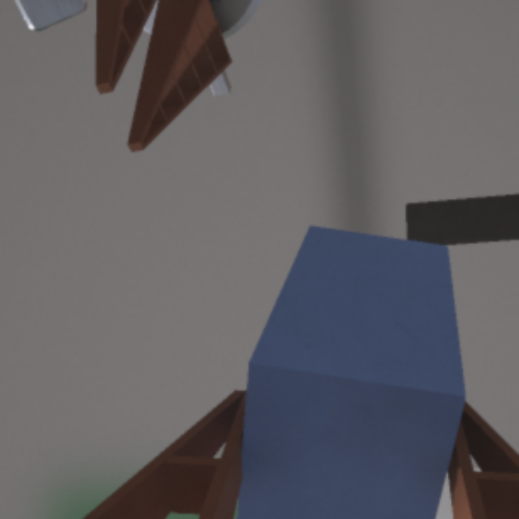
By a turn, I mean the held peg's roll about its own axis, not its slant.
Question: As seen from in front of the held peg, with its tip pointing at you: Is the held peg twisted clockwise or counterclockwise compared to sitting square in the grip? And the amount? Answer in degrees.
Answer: 5.4 degrees counterclockwise

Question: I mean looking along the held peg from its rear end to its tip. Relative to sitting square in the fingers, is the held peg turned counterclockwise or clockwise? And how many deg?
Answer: 5.4 degrees clockwise
